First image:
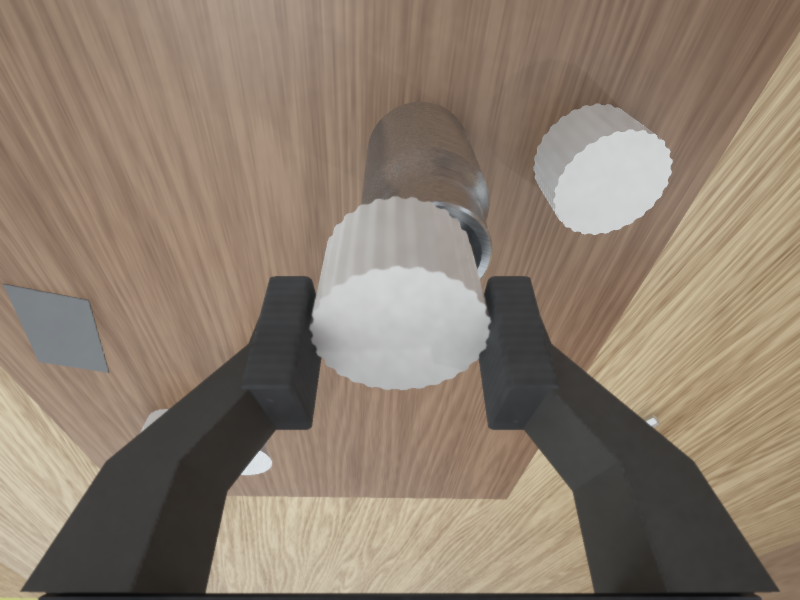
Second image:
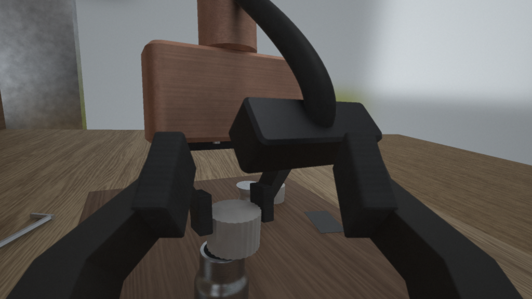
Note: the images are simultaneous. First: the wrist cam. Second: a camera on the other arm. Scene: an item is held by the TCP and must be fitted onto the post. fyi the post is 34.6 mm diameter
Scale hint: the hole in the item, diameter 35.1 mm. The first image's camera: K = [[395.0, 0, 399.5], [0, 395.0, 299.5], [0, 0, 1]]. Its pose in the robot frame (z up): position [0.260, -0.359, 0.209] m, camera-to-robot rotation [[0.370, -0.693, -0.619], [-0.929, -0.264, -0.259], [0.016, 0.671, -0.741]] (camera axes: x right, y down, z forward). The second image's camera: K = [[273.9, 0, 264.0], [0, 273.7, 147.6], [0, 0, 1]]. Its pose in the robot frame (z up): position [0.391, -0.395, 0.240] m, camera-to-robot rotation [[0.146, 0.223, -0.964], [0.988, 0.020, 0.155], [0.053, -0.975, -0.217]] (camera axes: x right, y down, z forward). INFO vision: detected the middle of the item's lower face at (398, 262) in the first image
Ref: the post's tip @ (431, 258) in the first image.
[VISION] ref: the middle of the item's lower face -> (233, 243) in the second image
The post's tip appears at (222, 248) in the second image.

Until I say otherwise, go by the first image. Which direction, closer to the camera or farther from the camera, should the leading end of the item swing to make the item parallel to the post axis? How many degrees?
0.0°

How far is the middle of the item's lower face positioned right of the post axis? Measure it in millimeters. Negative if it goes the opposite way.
-9

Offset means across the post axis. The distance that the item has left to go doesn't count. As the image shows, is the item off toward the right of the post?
No
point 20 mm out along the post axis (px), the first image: (437, 307)
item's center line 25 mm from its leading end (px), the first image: (400, 327)
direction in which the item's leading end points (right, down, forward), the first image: [-0.02, -0.67, 0.74]
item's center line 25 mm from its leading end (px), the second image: (234, 214)
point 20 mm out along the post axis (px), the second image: (223, 223)
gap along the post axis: 1 mm
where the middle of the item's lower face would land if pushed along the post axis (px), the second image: (233, 244)
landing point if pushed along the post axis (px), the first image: (398, 261)
